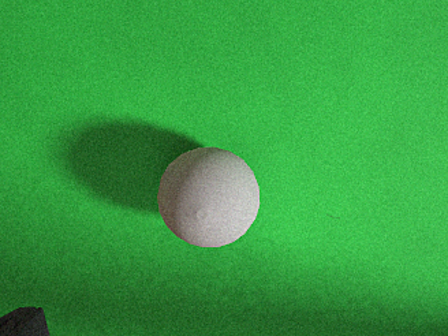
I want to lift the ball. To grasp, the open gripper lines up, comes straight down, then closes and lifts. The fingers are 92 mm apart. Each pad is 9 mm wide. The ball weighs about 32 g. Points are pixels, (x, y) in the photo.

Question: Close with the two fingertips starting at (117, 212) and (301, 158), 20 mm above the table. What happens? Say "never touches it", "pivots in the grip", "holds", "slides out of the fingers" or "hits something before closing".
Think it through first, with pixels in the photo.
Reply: Way in: clear.
The fingers overlap it by 27 mm from their tips.
Width at the pads: 46 mm
Once gripped, the pads press on it head-on.
Weight: about 32 g
Center of mass: (209, 197), 5 mm horizontally from the middle of where it's gripped
The pads can hold that.
Answer: holds
